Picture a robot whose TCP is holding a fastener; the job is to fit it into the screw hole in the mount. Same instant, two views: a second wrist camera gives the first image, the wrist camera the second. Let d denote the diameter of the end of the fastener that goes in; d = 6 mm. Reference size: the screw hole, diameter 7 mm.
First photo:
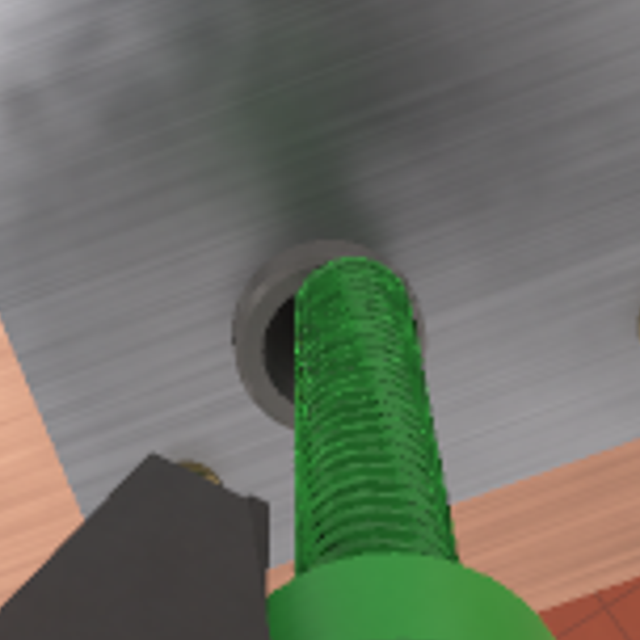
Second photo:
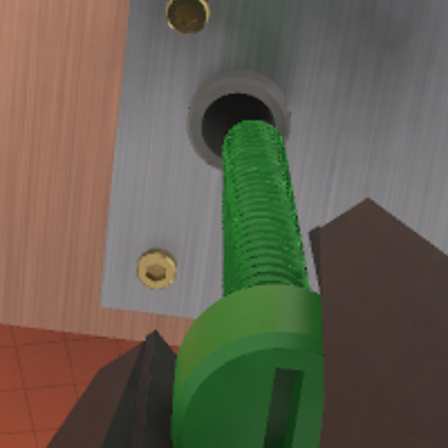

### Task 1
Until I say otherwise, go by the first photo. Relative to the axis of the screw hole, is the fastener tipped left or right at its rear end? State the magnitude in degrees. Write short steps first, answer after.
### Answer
Tip at (353, 310)
30 mm back along its center line: (377, 581)
If it were straight, that would be at (435, 583)
The difference has a component of 54.7 px left
At about 28.33 px/mm, that's 54.7 / 28.33 = 1.9 mm
Its rear end leans asin(1.9 / 30) = 4° that way, so its tip points right
Answer: Left, 4°
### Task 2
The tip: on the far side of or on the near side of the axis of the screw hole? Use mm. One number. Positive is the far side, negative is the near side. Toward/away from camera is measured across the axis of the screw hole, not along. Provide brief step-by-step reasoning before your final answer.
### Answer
The first photo: tip at (353, 310), screw hole at (331, 349)
The second photo: tip at (253, 147), screw hole at (238, 127)
Let g be the gap along the axis, d the offset away from the first photo's camera, and s the offset to the right in the first photo
s ≈ 1.6 mm
In the first photo it looks -1.6 mm out along the axis: 0.35 g + 0.94 d - 0.02 s = -1.6
In the second photo it looks 1.8 mm out along the axis: 0.37 g - 0.15 d + 0.92 s = 1.8
Solving: g = 0.2 mm, d = -1.7 mm
Answer: -1.7
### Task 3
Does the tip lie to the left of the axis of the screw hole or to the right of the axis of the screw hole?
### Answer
Right
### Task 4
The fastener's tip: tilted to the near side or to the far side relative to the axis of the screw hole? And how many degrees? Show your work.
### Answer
Tip at (353, 310)
30 mm back along its center line: (377, 581)
If it were straight, that would be at (435, 583)
The difference has a component of 15.6 px to the near side
At about 25.71 px/mm, that's 15.6 / 25.71 = 0.6 mm
Its rear end leans asin(0.6 / 30) = 1° that way, so its tip points to the far side
Answer: Far side, 1°
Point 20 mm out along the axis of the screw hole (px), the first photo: (373, 516)
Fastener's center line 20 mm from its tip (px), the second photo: (261, 234)
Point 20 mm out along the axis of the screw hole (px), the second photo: (233, 223)
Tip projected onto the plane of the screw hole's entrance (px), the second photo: (253, 146)
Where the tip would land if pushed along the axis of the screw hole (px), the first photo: (352, 308)
